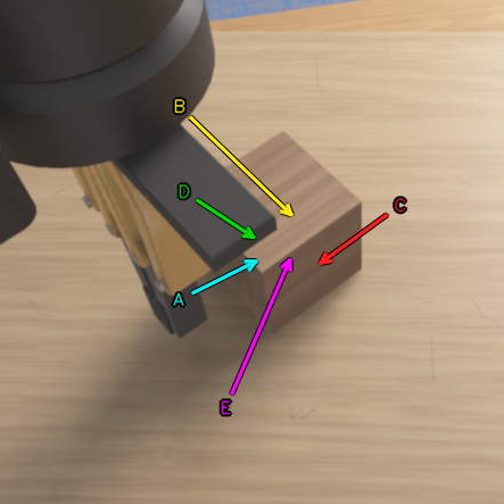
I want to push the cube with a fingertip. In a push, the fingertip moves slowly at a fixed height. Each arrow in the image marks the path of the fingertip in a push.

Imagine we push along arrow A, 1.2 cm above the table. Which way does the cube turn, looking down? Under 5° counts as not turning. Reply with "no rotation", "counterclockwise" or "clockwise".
no rotation
